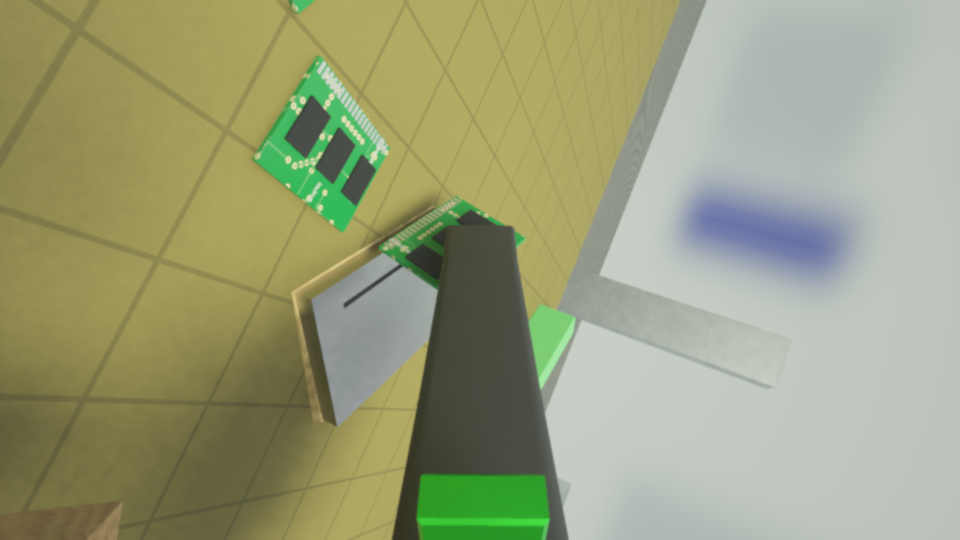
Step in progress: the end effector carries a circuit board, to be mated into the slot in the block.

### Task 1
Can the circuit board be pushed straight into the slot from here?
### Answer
Not yet. Swing the circuit board's tail end 16° up in the image and 6° closer to the camera, pivoting on its leading end. Twist it 7° clockwise, as seen from its tail end. Shift the circuit board 23.6 mm down in the image and 3.5 mm closer to the camera. Then guide it straight in.
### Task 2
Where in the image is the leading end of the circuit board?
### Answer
(419, 220)
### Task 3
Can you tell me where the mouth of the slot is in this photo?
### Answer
(384, 277)
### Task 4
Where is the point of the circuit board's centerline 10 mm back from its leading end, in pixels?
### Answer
(440, 233)
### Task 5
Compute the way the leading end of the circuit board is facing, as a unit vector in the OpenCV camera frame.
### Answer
[-0.79, -0.52, 0.32]
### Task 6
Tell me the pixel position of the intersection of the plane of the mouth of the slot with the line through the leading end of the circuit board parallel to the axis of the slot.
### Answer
(407, 217)
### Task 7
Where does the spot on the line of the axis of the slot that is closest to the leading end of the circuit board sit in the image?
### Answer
(396, 280)
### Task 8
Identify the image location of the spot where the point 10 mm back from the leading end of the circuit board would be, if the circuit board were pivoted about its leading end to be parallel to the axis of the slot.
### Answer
(442, 226)
